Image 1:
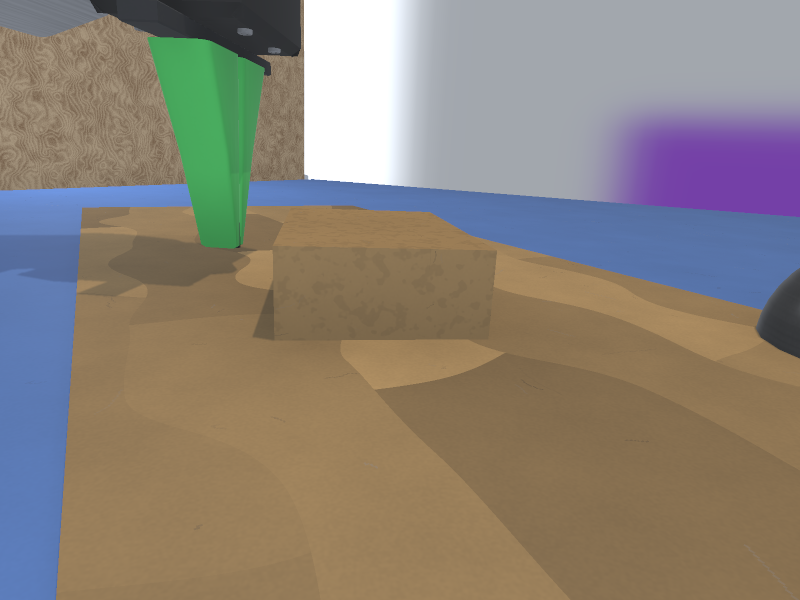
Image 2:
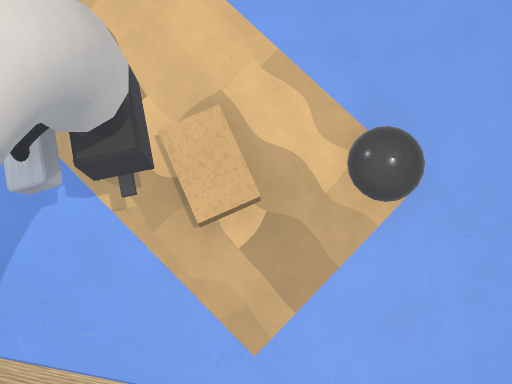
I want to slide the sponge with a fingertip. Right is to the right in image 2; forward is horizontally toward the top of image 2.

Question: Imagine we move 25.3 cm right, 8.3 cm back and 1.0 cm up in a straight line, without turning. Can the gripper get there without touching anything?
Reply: No.
